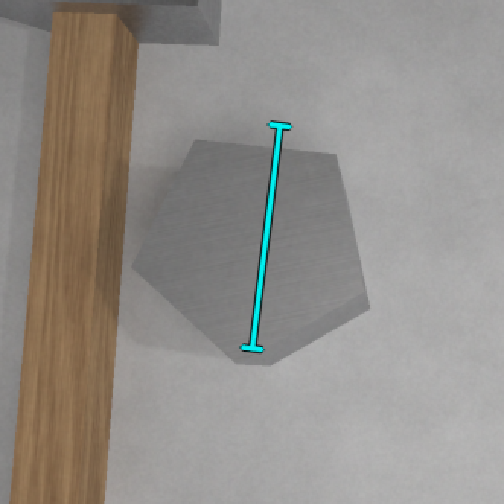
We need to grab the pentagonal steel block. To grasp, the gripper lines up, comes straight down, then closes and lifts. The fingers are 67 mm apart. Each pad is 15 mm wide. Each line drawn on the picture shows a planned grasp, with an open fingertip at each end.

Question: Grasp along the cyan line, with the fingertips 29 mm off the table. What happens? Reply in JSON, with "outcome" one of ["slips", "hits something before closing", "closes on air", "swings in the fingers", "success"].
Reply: {"outcome": "hits something before closing"}
